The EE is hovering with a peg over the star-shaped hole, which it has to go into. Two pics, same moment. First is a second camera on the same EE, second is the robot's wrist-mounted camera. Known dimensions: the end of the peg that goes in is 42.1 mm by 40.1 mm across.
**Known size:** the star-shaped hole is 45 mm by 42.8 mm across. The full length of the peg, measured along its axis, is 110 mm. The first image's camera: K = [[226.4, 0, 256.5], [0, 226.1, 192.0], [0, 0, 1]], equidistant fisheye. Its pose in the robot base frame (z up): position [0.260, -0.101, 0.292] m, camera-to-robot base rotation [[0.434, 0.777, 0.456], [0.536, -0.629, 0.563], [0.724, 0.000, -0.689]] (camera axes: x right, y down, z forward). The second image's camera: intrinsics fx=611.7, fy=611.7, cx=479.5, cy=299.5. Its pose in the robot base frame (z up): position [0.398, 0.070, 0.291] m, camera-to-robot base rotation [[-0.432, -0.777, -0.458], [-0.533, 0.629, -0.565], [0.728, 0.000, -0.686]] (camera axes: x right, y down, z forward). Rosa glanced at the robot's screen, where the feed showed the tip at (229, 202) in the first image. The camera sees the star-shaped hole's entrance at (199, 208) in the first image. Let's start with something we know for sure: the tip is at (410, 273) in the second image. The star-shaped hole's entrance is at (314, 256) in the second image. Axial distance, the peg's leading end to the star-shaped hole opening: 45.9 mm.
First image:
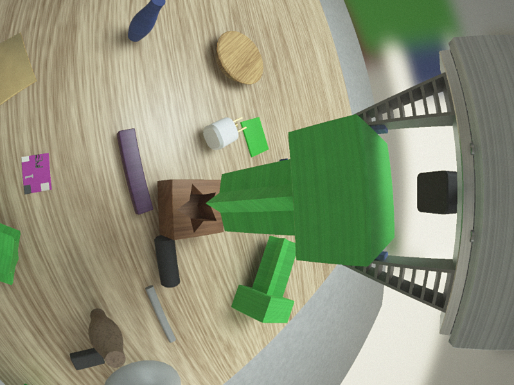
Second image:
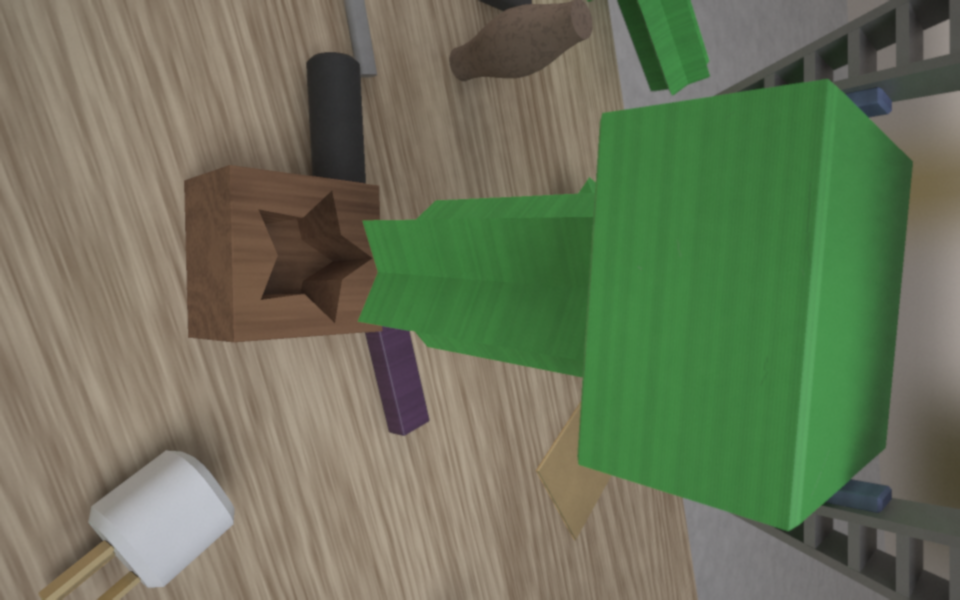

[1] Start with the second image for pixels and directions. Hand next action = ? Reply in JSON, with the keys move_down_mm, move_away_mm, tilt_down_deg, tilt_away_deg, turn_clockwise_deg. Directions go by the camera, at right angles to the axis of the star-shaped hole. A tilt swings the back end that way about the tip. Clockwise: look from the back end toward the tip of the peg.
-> {"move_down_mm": -7.0, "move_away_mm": -1.5, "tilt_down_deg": -5, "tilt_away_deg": 0, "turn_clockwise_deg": -1}
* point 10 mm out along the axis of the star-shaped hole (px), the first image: (205, 208)
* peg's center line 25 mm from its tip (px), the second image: (474, 278)
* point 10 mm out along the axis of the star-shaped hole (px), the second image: (331, 254)
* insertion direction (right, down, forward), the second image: [-0.73, 0.00, 0.69]
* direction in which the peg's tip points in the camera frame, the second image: [-0.73, -0.08, 0.68]
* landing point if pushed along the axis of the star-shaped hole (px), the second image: (320, 277)
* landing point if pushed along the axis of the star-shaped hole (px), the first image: (197, 200)

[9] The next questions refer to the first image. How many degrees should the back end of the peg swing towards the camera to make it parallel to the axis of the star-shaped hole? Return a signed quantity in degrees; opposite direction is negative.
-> -1

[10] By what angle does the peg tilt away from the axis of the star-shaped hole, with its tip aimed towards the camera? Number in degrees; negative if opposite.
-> -1

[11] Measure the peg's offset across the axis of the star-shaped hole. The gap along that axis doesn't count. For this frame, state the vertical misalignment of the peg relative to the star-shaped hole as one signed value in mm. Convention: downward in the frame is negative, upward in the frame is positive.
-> +6.6 mm

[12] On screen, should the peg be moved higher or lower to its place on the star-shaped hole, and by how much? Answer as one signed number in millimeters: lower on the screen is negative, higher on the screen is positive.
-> -6.6 mm

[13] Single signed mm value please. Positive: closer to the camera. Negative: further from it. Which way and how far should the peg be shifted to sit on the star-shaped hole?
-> -2.9

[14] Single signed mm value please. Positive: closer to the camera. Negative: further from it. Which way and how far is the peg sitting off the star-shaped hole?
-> 2.9
